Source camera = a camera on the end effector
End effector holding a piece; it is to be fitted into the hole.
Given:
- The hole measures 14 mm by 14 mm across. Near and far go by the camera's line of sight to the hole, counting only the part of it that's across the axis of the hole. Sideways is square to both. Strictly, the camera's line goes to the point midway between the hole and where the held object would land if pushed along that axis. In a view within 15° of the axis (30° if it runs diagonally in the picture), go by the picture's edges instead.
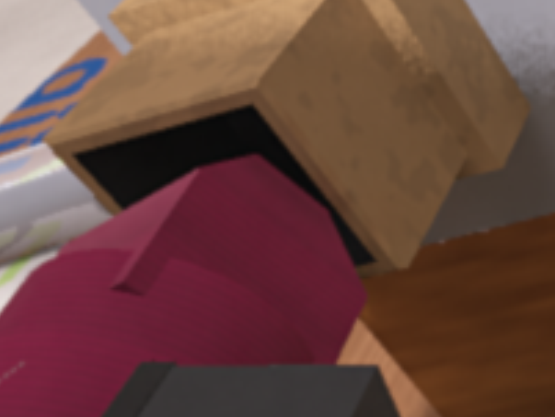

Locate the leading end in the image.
(263, 198)

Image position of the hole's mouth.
(229, 209)

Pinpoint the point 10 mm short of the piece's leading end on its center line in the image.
(197, 307)

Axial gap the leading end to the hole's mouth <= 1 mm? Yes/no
Yes

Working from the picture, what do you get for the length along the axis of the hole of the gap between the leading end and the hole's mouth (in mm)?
0.4

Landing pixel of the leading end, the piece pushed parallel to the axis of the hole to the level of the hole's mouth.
(265, 195)

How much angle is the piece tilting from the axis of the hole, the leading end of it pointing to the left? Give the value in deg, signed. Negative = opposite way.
2.9

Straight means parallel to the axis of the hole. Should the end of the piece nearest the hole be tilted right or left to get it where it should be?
right

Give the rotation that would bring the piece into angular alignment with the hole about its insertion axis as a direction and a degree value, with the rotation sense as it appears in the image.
clockwise 12.8 deg

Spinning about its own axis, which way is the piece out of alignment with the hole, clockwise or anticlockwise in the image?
It's out anticlockwise.

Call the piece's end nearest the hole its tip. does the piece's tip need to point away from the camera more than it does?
yes

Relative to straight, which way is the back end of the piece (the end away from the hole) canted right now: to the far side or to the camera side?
Far side

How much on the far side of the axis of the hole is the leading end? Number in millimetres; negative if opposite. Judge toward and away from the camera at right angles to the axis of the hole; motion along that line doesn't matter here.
-2.9

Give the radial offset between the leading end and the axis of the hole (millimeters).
3.2
